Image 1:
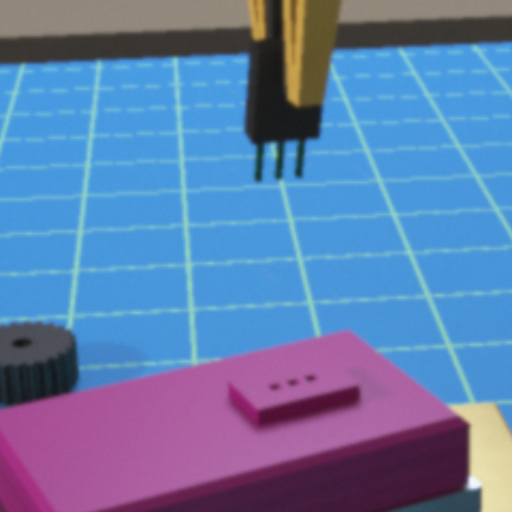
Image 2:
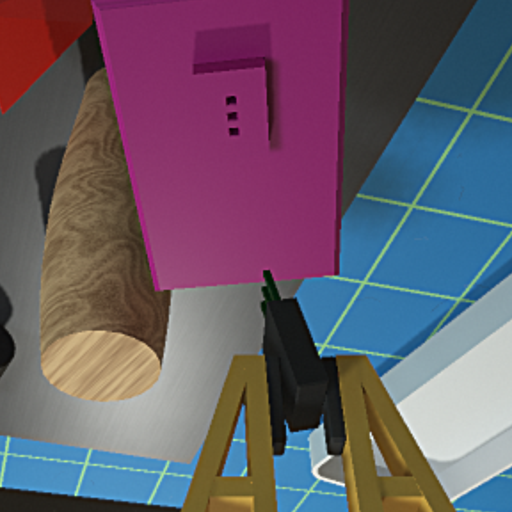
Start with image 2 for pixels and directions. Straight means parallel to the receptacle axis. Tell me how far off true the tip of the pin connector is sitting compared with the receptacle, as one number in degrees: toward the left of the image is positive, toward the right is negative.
12°
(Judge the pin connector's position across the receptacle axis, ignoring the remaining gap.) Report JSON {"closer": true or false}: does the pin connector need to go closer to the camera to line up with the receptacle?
{"closer": true}
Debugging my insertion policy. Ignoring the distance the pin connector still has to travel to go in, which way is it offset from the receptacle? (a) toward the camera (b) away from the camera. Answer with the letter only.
b
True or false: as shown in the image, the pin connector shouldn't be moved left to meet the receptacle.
False
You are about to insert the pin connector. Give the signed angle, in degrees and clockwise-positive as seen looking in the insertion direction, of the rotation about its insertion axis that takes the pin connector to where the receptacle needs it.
-7°
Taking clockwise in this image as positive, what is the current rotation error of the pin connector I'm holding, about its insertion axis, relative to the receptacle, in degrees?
+7°
